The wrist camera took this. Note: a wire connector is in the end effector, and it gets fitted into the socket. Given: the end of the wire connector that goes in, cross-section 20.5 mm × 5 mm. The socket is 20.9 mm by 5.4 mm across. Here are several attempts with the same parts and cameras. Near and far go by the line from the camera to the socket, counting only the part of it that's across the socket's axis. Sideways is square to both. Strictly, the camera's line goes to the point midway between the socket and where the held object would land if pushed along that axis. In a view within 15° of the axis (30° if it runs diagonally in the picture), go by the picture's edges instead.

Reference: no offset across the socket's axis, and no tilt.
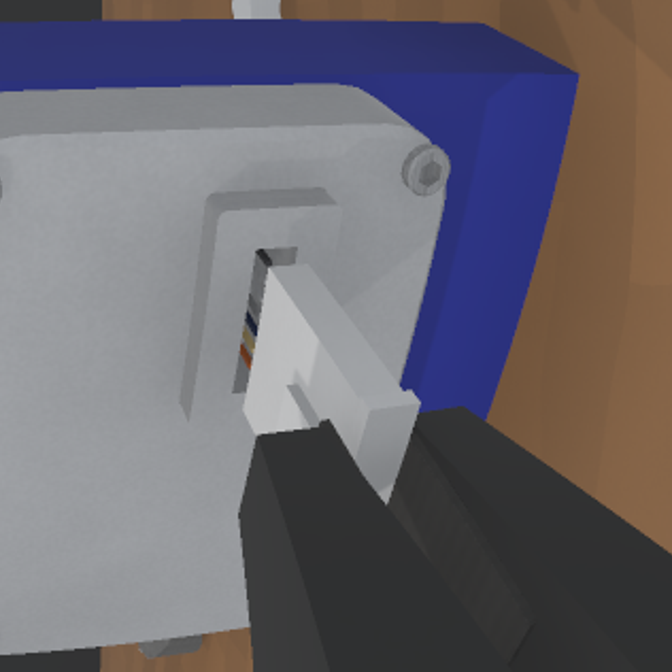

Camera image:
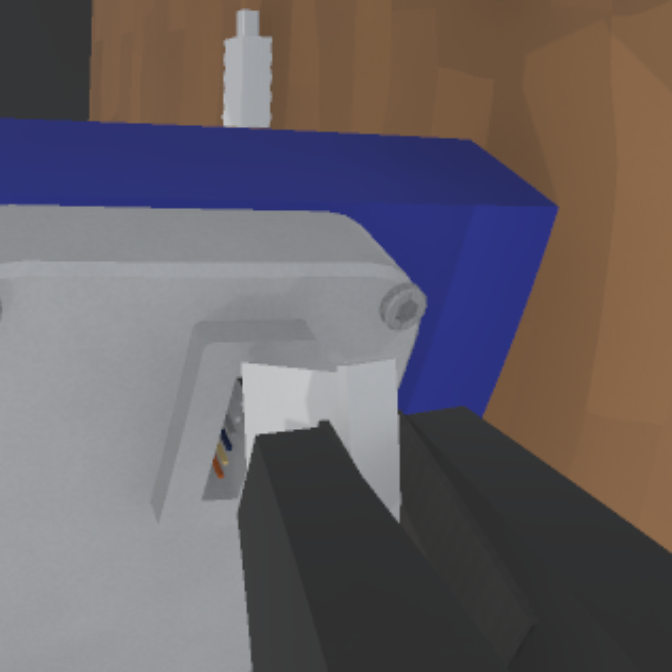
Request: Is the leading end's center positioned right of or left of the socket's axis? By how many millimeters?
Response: Right, 2.9 mm
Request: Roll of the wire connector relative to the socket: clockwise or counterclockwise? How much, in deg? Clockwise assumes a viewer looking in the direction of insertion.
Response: Counterclockwise, 5.0°
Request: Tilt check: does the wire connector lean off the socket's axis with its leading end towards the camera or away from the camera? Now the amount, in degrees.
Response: Away, 28.2°
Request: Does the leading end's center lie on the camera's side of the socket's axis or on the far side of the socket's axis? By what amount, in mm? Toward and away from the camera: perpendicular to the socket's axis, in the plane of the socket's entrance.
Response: Camera's side, 4.0 mm
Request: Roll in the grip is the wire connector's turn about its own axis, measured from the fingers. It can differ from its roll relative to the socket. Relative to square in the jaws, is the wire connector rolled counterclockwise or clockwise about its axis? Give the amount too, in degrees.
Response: Counterclockwise, 1.3°
